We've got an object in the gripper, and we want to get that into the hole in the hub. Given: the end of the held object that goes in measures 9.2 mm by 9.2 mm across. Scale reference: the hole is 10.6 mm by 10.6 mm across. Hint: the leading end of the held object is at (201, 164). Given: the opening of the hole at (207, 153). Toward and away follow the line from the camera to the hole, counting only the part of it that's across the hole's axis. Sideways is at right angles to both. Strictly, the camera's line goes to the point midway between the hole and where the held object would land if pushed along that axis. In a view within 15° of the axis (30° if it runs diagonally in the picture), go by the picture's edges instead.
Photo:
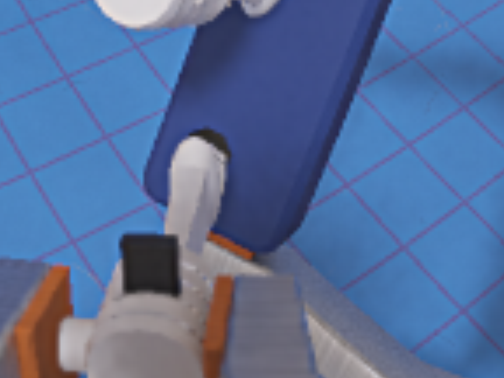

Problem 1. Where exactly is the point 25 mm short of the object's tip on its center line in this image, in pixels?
(185, 227)

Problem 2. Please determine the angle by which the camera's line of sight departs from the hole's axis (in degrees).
25.7

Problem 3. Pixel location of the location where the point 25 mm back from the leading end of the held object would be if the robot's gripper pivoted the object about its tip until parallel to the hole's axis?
(138, 193)

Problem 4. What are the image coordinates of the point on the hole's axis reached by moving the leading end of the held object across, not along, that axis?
(163, 172)

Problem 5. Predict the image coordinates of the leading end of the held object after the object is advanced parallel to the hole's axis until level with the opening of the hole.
(241, 144)

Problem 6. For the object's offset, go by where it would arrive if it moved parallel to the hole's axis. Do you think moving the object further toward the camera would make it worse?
Yes

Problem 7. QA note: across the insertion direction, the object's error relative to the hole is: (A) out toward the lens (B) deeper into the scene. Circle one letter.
A

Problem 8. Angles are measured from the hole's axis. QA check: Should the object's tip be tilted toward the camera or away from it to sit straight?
The tip should be tilted 9.6° toward the camera.

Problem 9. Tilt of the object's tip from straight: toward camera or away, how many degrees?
Away, 9.6°

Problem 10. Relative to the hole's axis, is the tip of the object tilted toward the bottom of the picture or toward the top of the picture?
up

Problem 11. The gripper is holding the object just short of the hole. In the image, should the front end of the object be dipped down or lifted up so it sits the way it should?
down
